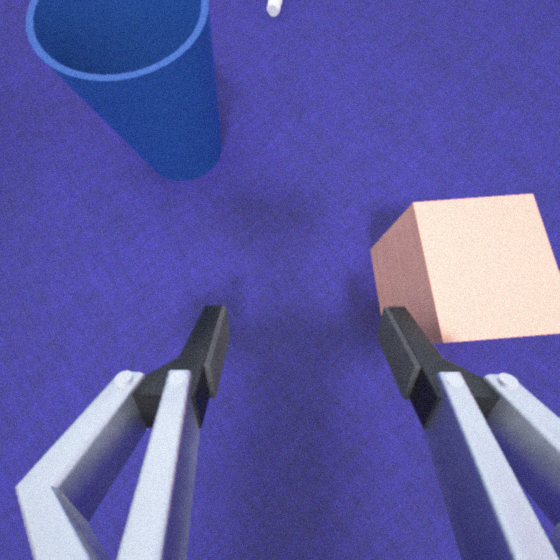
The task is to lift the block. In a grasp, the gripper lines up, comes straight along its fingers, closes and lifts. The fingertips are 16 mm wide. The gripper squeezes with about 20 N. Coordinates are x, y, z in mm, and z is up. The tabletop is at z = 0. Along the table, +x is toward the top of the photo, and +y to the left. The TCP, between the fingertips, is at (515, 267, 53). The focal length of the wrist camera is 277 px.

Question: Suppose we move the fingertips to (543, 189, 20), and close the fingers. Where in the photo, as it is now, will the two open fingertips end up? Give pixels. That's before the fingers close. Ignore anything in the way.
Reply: (381, 274) and (495, 275)

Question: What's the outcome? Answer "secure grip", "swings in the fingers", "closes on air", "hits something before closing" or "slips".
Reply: secure grip

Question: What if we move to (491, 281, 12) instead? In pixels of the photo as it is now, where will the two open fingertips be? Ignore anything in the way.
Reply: (214, 372) and (330, 373)

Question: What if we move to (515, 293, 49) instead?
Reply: (169, 321) and (315, 322)
